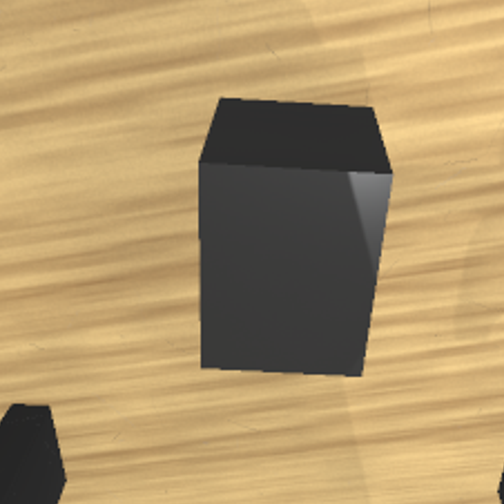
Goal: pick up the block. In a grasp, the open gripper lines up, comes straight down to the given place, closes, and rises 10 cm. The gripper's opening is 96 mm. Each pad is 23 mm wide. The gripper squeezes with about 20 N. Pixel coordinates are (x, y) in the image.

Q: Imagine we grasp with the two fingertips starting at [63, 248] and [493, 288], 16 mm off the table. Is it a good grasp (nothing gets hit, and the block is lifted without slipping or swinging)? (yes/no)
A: yes
